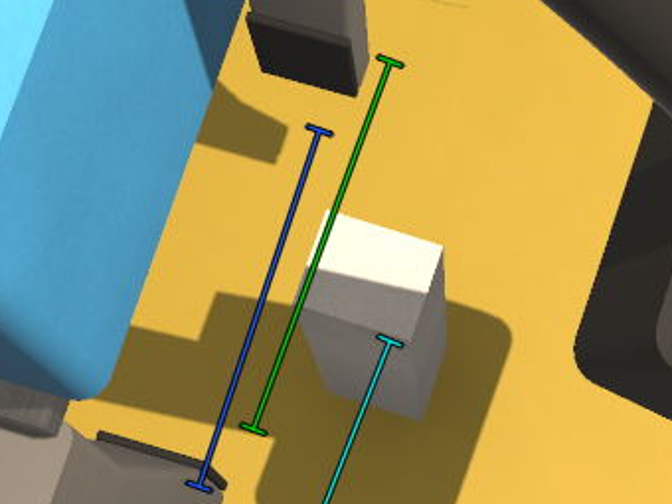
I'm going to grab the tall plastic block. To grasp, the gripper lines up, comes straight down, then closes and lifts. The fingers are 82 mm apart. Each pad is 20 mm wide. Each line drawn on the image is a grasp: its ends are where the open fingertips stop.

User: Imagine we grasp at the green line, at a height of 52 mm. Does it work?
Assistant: Yes
